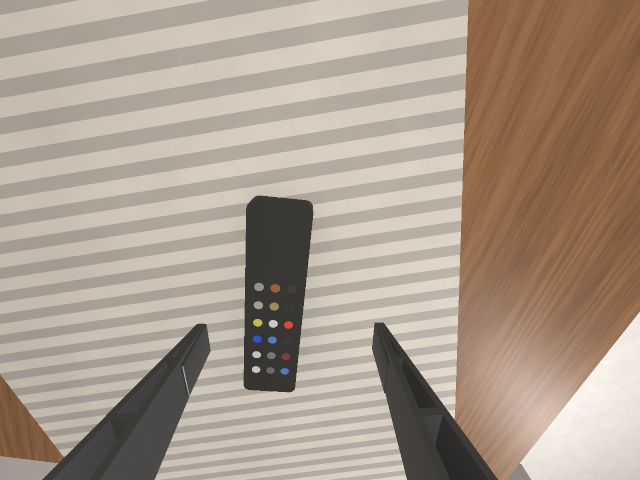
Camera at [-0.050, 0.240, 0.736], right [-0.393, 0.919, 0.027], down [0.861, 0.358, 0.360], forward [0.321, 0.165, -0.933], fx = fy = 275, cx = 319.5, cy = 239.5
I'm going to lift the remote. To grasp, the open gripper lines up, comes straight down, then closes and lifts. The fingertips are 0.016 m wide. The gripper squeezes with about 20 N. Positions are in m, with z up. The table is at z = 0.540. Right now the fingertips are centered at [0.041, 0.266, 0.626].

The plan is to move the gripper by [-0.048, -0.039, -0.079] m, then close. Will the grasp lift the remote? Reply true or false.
false
